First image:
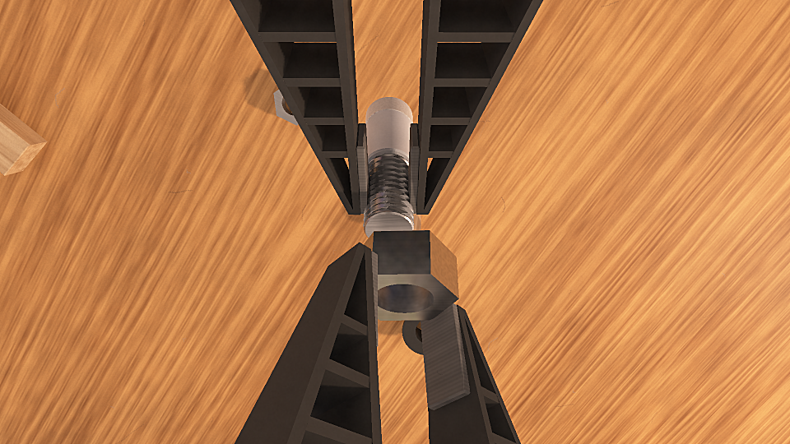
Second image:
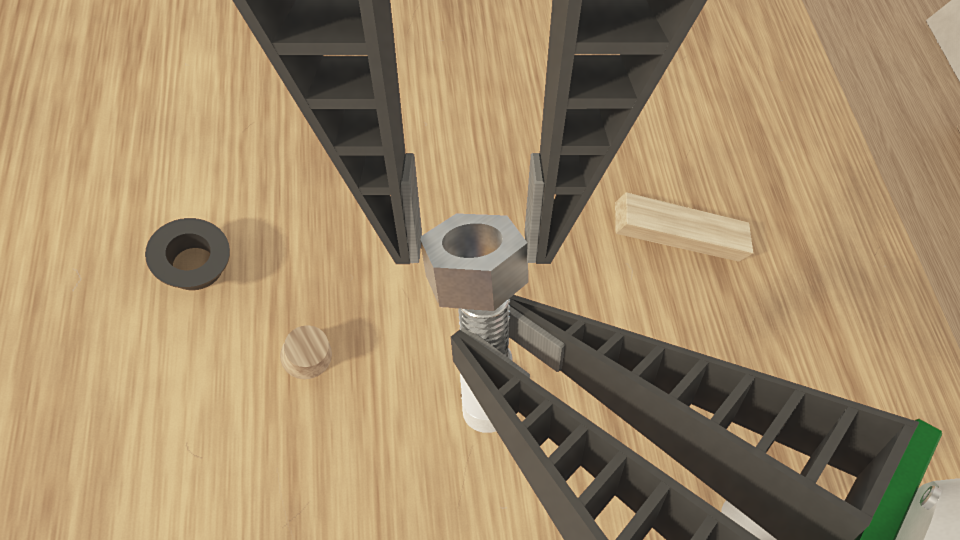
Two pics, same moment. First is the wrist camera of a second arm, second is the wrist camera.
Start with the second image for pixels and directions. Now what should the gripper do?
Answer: Swing the grasped nut's tail end 2.5 degrees to the right and 5.3 degrees nearer to the camera, pivoting on its leading end. Move the grasped nut 2 mm to the right and 4 mm further from the camera. Then guide it straight on.

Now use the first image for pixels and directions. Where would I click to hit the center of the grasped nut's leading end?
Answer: x=404, y=256

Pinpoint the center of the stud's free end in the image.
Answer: x=388, y=230

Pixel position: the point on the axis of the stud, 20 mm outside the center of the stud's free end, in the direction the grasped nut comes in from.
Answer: x=388, y=283

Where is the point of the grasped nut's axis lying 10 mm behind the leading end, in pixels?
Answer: x=403, y=287

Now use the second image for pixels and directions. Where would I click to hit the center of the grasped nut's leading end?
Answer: x=476, y=279

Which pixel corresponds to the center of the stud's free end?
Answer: x=483, y=297

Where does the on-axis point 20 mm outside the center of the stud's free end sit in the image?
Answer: x=481, y=247

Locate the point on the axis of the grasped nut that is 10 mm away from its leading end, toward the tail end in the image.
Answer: x=473, y=250

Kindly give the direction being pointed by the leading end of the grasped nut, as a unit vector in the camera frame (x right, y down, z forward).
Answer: [0.07, 0.79, 0.61]

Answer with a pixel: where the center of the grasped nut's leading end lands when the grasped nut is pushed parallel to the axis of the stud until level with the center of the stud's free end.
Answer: x=477, y=308

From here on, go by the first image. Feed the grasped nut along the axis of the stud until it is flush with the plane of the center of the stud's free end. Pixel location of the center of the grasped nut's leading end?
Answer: x=403, y=225

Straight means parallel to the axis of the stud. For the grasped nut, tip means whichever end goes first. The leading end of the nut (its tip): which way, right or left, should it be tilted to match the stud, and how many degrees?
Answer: Left, 2.0°

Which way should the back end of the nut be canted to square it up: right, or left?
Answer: It should be canted right.
